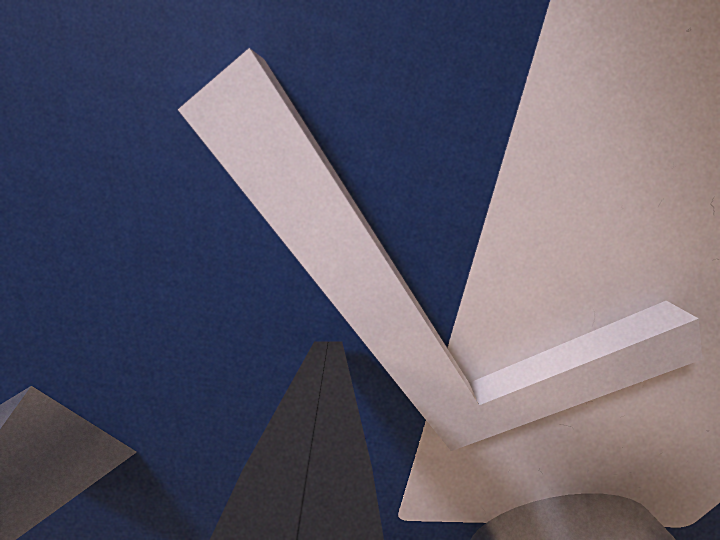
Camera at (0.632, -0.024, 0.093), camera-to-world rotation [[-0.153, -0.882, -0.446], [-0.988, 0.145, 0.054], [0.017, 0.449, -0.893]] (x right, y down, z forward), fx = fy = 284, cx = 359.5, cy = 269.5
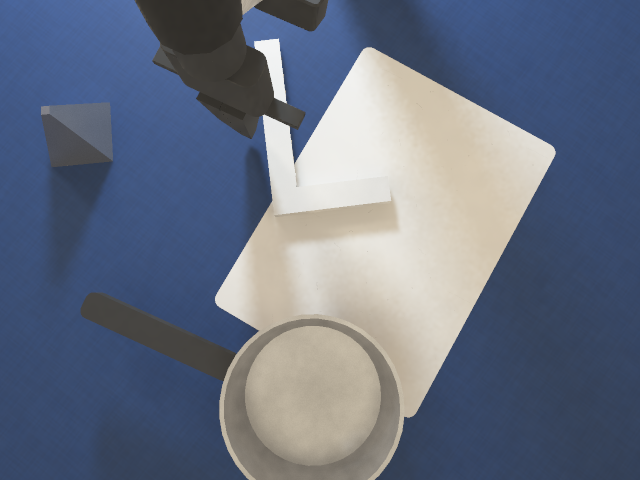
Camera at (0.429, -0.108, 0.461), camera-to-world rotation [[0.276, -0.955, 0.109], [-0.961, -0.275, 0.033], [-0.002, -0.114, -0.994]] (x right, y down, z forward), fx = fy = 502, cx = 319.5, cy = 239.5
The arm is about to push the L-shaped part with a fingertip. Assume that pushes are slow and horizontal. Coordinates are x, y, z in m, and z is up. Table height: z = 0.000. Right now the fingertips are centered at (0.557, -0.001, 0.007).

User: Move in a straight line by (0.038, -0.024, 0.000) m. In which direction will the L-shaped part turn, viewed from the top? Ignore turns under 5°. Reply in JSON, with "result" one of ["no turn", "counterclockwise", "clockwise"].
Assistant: {"result": "clockwise"}

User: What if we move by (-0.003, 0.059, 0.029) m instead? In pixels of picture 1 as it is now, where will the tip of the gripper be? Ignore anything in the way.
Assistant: (142, 440)

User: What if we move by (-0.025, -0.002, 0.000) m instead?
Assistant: (346, 390)

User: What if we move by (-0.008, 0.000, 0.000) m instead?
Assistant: (332, 362)

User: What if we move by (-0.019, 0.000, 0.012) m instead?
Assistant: (336, 405)
